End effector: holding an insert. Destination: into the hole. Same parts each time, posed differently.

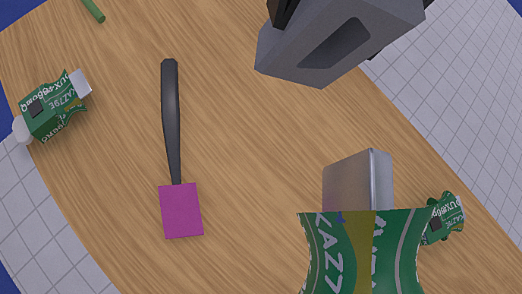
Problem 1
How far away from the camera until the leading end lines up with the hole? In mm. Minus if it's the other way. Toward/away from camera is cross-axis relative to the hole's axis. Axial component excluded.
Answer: -3.8
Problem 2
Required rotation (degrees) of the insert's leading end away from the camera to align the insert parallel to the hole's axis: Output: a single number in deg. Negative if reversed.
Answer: 1
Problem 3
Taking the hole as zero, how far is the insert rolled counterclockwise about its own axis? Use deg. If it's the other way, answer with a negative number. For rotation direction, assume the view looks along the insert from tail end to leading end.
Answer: 11
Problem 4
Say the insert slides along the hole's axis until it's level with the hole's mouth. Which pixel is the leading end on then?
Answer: [354, 56]
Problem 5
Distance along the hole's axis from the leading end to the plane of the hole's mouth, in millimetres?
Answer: 27.8 mm

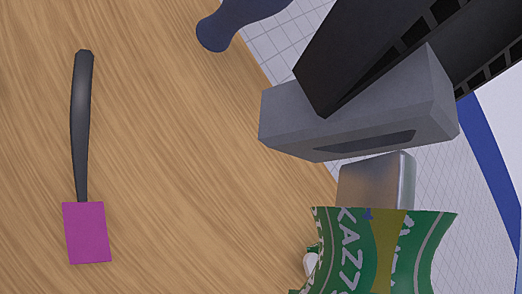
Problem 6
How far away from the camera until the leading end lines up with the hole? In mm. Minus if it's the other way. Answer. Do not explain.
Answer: 1.1
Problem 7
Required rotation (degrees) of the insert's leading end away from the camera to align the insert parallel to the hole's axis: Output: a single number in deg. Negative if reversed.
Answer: 1
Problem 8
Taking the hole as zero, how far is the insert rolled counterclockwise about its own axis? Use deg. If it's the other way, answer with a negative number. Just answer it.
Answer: 30
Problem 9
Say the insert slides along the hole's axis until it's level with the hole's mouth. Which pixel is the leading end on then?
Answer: [378, 142]
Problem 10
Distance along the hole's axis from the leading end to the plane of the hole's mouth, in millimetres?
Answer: 4.8 mm

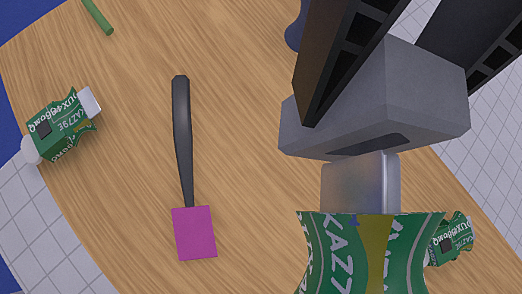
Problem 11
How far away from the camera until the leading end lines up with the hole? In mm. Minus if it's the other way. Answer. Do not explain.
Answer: 1.4
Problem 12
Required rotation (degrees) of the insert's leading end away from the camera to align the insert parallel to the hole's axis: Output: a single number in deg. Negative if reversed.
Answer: 2
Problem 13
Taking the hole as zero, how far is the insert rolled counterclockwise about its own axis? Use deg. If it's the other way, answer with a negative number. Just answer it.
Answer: 3
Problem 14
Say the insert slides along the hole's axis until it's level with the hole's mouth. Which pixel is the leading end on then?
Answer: [361, 146]
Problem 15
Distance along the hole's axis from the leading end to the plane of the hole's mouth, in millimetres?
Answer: 3.2 mm

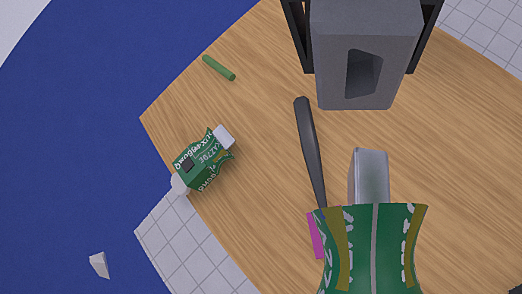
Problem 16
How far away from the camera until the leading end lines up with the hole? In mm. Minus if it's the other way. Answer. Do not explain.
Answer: 0.0
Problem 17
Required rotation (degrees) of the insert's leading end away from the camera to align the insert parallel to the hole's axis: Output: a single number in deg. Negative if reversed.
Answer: 0
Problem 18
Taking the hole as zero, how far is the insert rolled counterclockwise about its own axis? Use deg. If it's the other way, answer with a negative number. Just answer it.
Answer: 0
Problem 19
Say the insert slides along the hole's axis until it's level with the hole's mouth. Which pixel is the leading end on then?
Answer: [362, 77]
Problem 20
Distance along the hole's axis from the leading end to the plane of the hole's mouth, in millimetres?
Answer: 22.8 mm

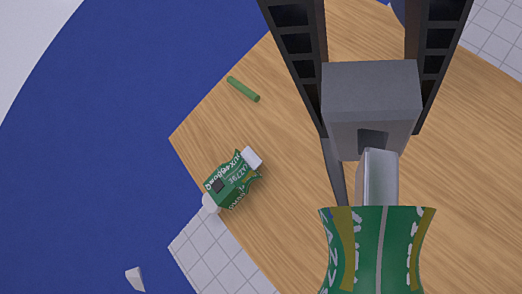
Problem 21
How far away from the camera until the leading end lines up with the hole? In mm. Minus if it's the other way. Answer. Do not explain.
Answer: 17.9
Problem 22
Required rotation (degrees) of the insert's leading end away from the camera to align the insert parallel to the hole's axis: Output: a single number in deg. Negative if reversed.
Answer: 1
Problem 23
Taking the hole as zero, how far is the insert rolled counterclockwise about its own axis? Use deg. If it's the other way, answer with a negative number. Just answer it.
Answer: -5
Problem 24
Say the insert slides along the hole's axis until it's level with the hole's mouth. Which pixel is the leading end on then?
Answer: [373, 122]
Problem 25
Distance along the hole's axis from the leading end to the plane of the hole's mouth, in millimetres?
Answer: 9.8 mm

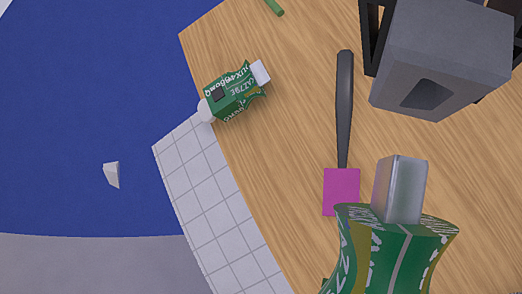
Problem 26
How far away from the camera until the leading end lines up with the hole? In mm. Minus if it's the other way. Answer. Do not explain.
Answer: 5.5
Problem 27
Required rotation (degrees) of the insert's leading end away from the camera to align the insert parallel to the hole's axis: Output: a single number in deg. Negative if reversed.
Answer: 1
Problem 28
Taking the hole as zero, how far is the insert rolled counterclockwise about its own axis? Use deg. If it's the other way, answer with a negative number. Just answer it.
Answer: 0
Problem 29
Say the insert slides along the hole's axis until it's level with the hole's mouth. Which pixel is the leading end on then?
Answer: [416, 89]
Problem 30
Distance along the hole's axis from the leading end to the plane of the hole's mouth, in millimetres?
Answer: 16.2 mm

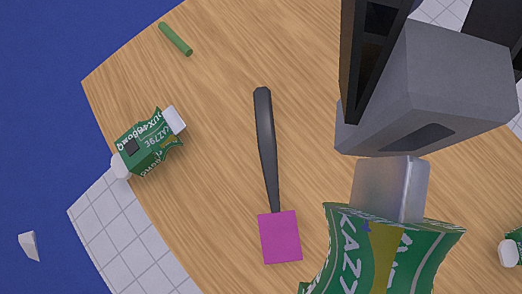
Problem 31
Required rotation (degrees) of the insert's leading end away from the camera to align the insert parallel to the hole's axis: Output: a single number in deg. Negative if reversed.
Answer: 5
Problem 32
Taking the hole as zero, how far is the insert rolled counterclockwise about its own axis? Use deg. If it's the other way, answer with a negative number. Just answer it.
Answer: -4
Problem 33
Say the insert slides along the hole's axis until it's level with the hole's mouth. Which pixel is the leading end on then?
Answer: [393, 141]
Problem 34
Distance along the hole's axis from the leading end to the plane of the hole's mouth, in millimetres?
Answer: 4.4 mm

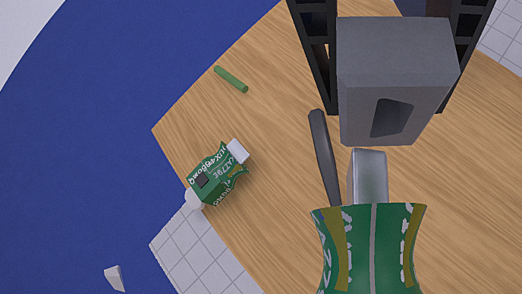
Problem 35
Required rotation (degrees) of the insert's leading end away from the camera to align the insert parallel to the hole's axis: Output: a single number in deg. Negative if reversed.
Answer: 0
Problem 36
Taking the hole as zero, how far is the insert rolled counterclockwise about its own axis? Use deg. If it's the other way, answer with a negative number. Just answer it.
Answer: -2
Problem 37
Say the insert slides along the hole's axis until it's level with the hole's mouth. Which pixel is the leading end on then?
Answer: [363, 121]
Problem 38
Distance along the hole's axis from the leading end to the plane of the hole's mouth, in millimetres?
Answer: 10.2 mm
